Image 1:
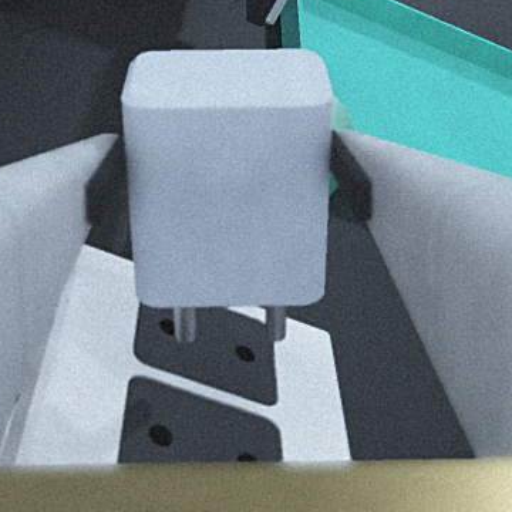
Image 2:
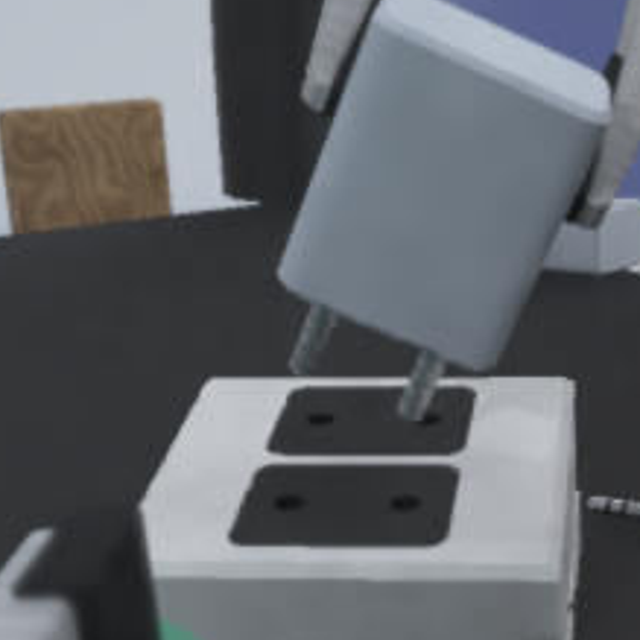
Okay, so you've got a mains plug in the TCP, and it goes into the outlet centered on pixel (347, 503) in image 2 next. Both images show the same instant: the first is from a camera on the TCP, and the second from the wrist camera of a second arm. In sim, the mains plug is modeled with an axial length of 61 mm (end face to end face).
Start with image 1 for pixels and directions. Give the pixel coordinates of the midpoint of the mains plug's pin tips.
[230, 337]
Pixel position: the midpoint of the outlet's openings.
[207, 340]
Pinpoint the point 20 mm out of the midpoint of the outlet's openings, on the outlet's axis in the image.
[244, 276]
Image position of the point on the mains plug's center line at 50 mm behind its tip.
[227, 126]
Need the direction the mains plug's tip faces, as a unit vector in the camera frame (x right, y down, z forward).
[0.01, 0.91, 0.41]
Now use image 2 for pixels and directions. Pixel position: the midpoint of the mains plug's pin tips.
[355, 393]
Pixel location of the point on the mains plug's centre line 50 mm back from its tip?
[471, 116]
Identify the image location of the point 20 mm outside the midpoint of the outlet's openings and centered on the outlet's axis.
[336, 390]
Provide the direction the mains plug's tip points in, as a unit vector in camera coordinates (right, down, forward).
[-0.39, 0.76, 0.51]
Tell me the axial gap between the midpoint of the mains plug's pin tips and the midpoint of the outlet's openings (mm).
13 mm
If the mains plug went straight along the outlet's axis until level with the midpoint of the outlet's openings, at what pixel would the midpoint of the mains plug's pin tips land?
[361, 465]
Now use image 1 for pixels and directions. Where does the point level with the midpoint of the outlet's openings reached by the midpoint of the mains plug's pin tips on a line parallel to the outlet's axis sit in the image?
[204, 381]
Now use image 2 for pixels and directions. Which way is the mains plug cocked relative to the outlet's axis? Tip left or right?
left
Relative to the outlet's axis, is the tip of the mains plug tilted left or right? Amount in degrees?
left, 25 degrees
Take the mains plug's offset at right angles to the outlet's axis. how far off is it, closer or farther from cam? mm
farther, 13 mm
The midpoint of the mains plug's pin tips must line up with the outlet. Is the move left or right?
left
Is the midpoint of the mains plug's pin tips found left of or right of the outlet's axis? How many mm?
right, 3 mm
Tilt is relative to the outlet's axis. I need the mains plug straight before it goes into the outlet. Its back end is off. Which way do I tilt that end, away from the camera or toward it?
Away from the camera.
